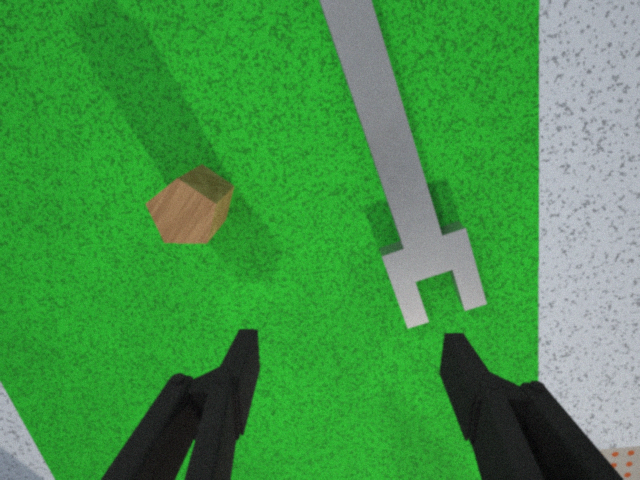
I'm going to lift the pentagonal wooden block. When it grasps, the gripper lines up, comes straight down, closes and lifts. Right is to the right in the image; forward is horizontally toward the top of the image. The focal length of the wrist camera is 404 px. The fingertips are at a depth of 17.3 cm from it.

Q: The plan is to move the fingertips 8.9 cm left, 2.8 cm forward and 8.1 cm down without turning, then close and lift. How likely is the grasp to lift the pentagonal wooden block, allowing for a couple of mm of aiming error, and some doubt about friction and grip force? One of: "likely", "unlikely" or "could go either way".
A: likely
